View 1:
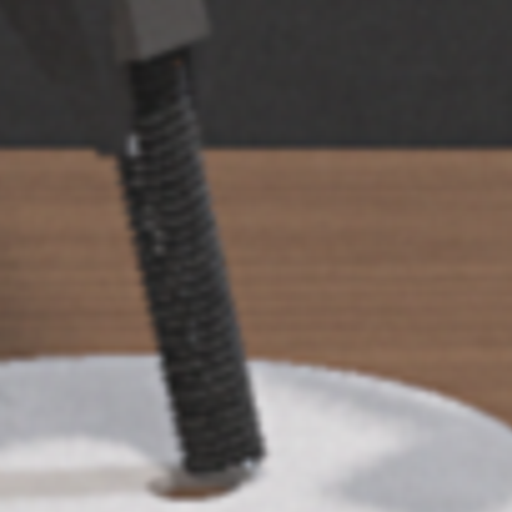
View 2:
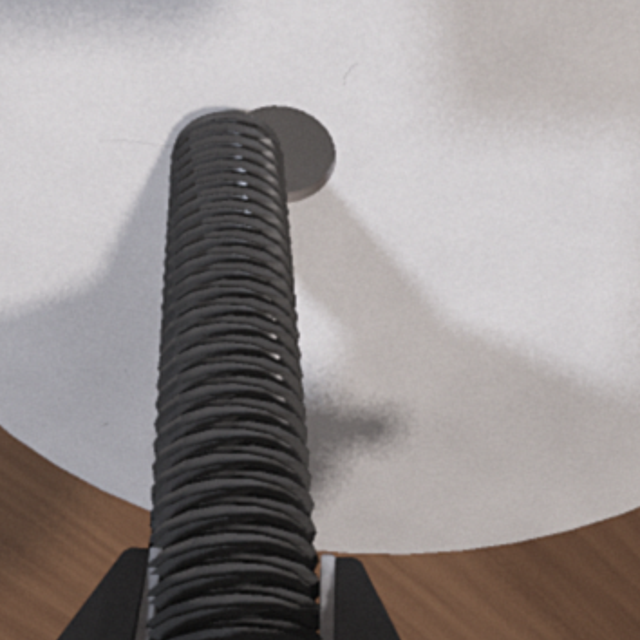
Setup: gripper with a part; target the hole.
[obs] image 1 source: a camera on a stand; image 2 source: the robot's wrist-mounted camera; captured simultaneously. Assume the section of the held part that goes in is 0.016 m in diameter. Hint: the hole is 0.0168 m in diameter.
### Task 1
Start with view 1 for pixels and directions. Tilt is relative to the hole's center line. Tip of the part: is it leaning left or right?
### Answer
Right.
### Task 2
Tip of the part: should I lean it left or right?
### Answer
Left.
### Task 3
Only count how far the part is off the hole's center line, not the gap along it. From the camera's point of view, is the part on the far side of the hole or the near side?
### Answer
The far side
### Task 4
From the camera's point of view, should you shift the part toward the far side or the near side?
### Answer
The near side
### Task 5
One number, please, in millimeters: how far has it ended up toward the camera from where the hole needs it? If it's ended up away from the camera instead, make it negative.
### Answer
-4.5 mm
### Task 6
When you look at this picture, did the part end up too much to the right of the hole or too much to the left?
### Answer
right
